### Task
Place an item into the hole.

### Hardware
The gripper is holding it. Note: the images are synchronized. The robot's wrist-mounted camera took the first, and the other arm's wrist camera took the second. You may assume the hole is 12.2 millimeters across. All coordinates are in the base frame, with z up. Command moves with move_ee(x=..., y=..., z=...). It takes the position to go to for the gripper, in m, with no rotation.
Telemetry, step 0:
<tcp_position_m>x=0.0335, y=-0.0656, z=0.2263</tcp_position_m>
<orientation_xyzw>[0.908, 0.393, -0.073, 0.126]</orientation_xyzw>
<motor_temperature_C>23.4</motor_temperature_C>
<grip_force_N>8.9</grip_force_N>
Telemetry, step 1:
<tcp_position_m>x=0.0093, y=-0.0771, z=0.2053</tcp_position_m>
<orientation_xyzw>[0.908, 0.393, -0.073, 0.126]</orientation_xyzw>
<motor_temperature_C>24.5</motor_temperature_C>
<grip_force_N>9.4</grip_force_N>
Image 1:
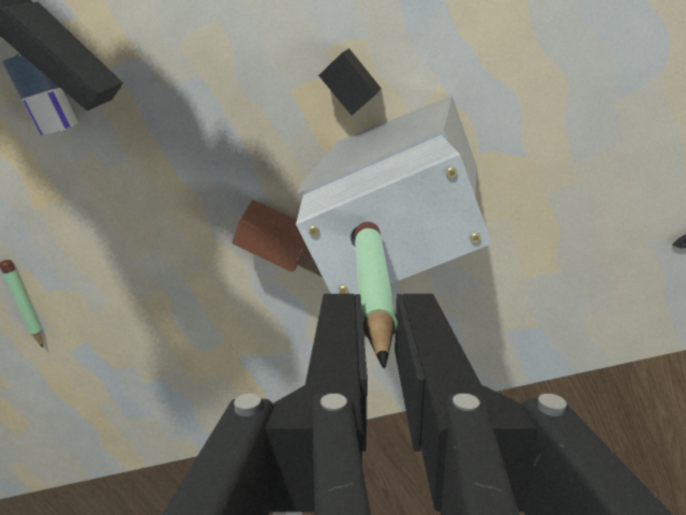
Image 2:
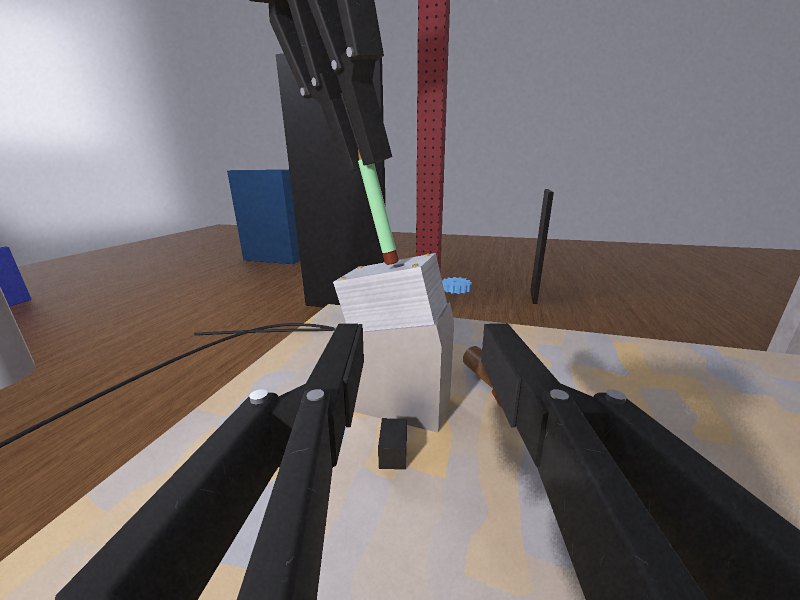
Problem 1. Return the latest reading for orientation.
[0.908, 0.393, -0.073, 0.126]
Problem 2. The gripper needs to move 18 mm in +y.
move_ee(x=0.0093, y=-0.0591, z=0.2053)
